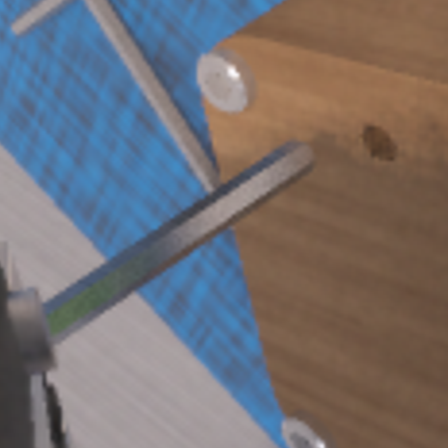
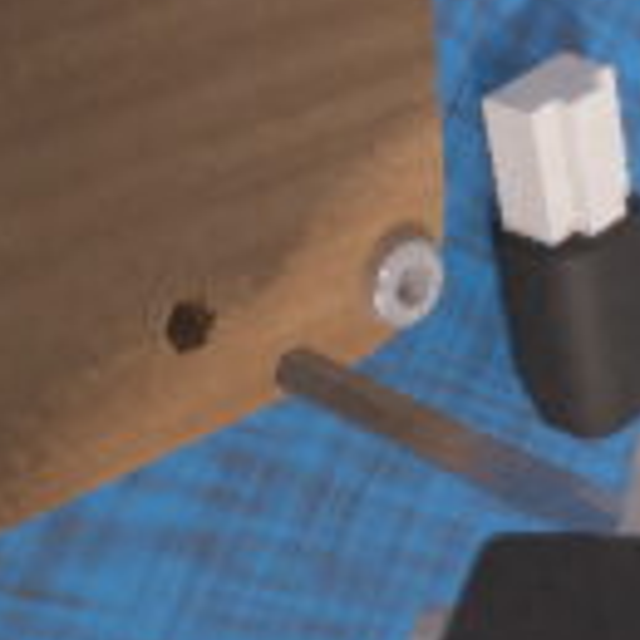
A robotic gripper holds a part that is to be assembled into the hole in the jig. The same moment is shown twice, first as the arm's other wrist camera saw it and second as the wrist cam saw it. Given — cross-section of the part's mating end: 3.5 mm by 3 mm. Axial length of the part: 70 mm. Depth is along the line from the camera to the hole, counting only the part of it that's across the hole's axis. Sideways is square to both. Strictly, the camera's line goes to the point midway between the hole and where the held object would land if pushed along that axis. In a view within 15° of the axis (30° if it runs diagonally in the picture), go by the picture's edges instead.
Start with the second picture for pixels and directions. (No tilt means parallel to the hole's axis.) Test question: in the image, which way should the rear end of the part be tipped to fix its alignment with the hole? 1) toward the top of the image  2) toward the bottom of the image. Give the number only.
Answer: 1

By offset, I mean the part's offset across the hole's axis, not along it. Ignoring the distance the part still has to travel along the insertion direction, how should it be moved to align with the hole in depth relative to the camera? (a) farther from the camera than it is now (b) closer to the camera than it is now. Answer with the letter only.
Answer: b
